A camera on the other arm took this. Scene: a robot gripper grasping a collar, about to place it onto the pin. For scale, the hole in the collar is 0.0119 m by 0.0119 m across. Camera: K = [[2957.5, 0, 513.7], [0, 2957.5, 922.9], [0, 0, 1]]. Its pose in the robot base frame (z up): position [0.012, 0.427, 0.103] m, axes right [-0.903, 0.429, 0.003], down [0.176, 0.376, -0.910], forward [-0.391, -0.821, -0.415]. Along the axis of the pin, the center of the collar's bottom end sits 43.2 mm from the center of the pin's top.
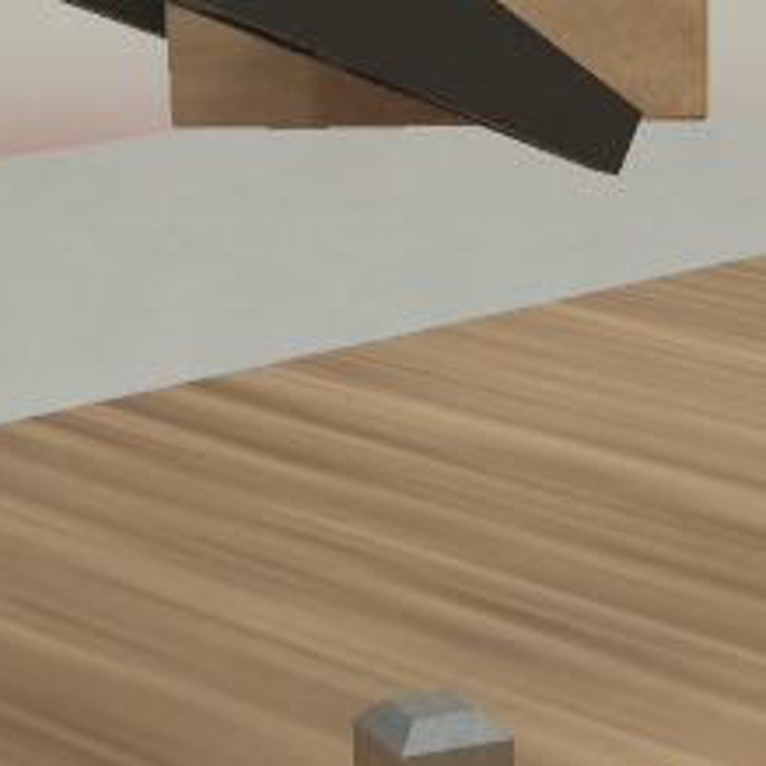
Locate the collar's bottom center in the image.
[431, 124]
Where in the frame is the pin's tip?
[432, 703]
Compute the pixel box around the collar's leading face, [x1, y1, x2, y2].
[165, 119, 716, 128]
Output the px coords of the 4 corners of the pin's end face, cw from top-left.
[386, 697], [450, 687], [479, 709], [414, 720]
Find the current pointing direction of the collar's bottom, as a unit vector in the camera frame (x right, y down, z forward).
[0.02, 0.96, 0.27]
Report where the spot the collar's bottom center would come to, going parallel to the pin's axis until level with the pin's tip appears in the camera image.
[436, 687]
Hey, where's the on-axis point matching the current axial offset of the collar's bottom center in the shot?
[427, 132]
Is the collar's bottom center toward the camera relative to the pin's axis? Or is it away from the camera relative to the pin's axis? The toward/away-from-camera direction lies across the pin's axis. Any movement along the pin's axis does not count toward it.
away
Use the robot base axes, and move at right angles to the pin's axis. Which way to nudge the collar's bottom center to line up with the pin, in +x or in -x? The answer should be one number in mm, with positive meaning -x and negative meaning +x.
-1.8
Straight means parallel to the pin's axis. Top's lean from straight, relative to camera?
9° away from the camera.
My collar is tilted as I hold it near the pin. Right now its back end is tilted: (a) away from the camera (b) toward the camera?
a
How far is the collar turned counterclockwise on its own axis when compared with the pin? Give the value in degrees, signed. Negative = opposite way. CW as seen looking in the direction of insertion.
0
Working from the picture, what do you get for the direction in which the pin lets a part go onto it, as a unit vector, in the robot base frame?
[0.00, 0.00, -1.00]
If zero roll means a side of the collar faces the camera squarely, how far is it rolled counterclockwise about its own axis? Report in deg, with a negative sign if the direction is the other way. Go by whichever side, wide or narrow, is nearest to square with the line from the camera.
+23
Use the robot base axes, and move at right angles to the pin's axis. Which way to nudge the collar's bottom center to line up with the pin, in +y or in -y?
+y
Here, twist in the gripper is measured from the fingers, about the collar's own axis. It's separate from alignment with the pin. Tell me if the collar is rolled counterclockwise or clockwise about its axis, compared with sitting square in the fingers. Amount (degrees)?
clockwise, 9°
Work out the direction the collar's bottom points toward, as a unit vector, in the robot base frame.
[0.05, 0.15, -0.99]
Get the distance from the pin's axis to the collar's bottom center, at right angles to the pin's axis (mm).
3.7 mm
